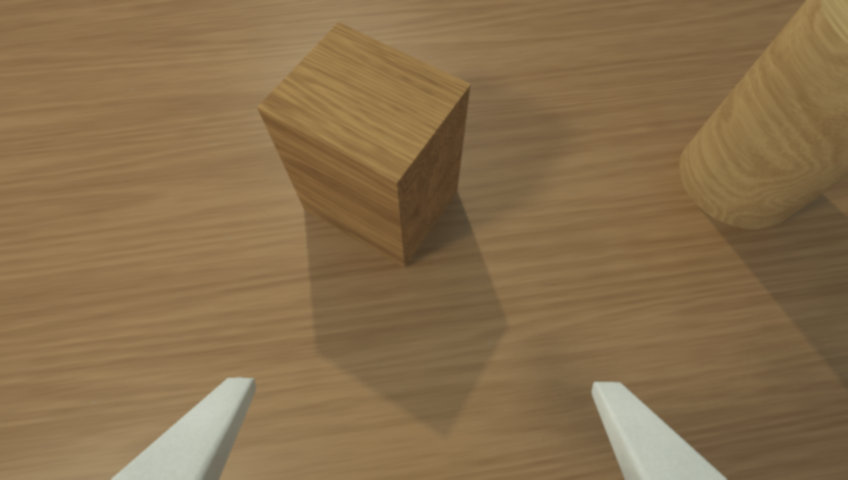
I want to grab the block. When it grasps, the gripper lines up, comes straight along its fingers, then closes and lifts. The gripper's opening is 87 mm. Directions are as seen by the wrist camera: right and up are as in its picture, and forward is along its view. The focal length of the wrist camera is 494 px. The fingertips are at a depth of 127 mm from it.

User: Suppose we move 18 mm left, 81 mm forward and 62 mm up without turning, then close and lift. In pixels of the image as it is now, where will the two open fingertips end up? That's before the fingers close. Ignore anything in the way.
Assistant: [278, 180] and [484, 182]

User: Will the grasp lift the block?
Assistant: No

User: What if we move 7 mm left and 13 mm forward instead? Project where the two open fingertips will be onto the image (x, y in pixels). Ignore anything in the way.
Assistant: [246, 370] and [552, 373]

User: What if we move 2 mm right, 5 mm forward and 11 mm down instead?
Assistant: [270, 421] and [595, 425]
